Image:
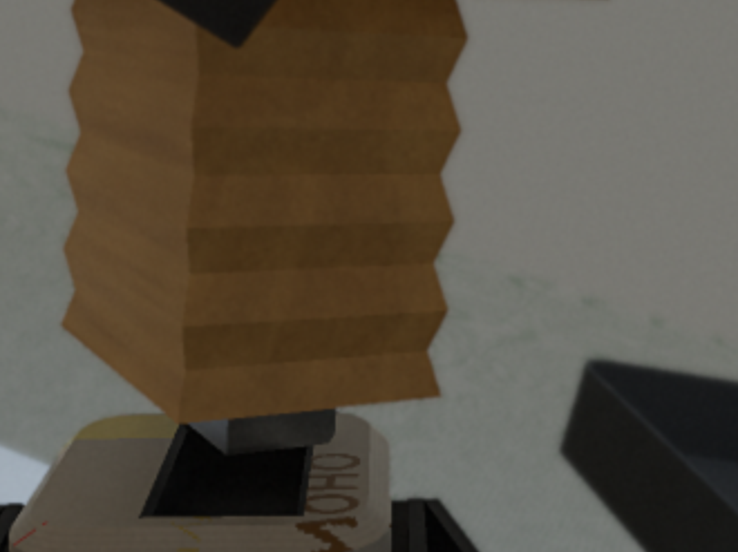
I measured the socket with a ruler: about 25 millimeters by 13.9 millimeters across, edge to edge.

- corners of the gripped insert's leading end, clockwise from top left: (150, 393), (243, 385), (328, 443), (226, 455)
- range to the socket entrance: 14.3 cm
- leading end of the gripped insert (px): (235, 417)
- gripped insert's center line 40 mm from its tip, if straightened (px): (221, 39)
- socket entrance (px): (236, 464)

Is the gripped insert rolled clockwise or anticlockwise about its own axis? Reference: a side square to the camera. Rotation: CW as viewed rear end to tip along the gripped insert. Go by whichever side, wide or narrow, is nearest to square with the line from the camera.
anticlockwise

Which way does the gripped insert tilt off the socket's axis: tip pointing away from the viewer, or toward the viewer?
toward
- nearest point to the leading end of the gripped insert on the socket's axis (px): (235, 428)

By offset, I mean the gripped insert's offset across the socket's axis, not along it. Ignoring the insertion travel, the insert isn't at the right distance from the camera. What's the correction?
Bring it closer to the camera.

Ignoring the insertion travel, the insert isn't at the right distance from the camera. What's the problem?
It's too far from the camera.
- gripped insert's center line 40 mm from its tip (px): (255, 39)

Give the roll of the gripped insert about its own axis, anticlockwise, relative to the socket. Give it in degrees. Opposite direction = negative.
29
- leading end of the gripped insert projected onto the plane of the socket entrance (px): (237, 451)

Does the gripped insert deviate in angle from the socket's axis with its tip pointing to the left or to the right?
left

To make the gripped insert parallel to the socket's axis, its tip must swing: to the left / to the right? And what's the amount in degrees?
right, 5 deg
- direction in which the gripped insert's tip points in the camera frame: [-0.06, 0.99, 0.14]
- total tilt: 5 deg
